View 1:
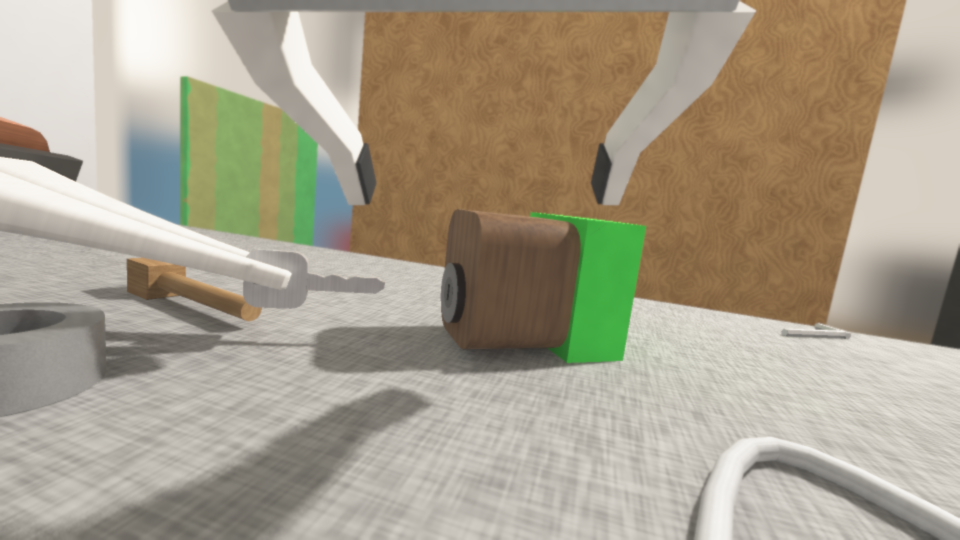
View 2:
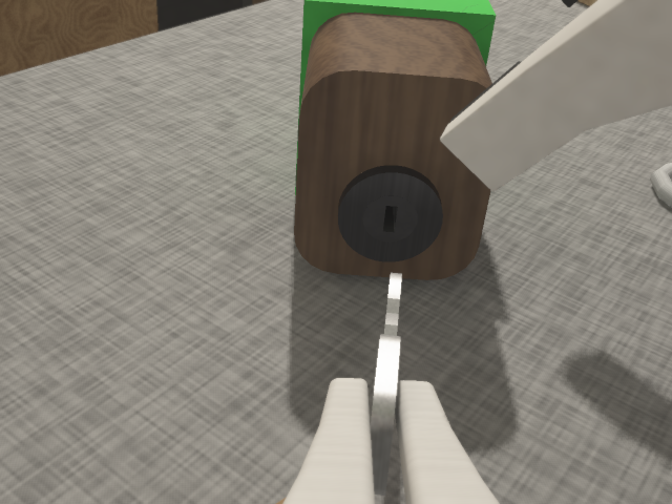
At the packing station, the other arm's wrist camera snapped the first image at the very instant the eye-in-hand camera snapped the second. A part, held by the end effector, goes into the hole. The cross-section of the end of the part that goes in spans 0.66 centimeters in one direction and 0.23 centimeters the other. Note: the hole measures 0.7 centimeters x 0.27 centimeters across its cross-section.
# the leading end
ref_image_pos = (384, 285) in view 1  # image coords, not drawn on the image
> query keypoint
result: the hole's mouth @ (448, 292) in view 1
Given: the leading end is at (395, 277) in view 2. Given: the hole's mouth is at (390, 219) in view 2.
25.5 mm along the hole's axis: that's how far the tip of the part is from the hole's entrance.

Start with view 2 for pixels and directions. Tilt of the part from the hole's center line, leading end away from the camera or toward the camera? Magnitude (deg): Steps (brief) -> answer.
Leading end at (395, 277)
30 mm back along its center line: (386, 380)
If it were straight, that would be at (403, 381)
The difference has a component of 2.1 px toward the camera
At about 4.34 px/mm, that's 2.1 / 4.34 = 0.5 mm
Its back end leans asin(0.5 / 30) = 1° that way, so its leading end points away from the camera
Answer: away, 1 degree

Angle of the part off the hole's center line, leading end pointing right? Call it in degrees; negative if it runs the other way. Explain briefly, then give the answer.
Leading end at (395, 277)
30 mm back along its center line: (386, 380)
If it were straight, that would be at (403, 381)
The difference has a component of 17.1 px left
At about 5.95 px/mm, that's 17.1 / 5.95 = 2.9 mm
Its back end leans asin(2.9 / 30) = 6° that way, so its leading end points right
Answer: +6

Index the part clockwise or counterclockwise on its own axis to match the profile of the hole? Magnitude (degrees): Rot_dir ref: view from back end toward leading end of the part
clockwise, 2 degrees

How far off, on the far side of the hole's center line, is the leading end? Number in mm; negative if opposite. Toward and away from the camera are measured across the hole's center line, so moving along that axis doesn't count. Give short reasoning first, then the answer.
View 2: leading end at (395, 277), hole at (390, 219)
View 1: leading end at (384, 285), hole at (448, 292)
Let g be the gap along the axis, d the offset away from view 2's camera, and s the offset to the right in view 2
s ≈ 0.3 mm
In view 2 it looks 11.7 mm out along the axis: 0.53 g + 0.85 d = 11.7
In view 1 it looks 24.4 mm out along the axis: 0.96 g + 0.02 d - 0.27 s = 24.4
Solving: g = 25.5 mm, d = -2.2 mm
Answer: -2.2
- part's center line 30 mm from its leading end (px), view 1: (299, 280)
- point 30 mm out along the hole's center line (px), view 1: (372, 290)
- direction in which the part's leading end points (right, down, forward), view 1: [0.96, 0.07, 0.26]
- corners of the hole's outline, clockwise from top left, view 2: (386, 205), (397, 206), (394, 232), (382, 231)
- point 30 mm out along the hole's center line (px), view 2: (395, 298)
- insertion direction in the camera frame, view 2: [0.02, -0.56, 0.83]
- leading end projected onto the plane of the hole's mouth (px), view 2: (391, 211)
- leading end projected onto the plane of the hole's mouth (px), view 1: (448, 287)
